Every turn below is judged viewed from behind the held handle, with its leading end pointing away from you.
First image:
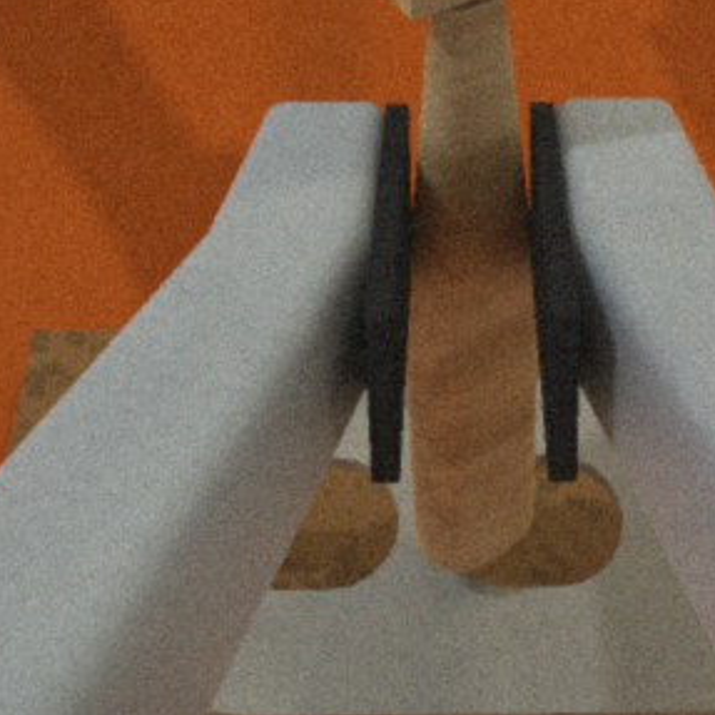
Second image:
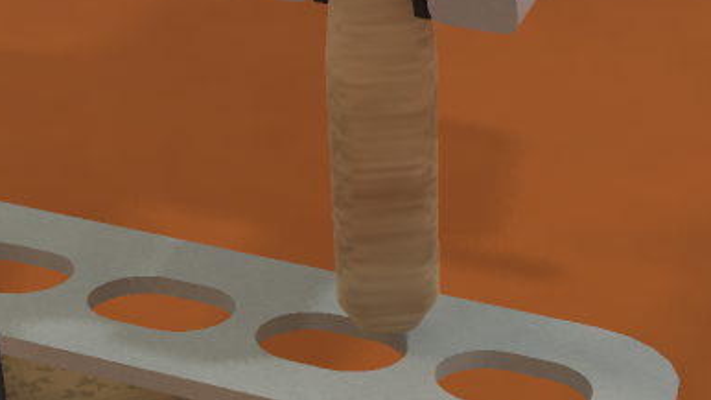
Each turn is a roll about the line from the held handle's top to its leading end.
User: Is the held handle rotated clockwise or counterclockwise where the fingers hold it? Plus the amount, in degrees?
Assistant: 30° counterclockwise
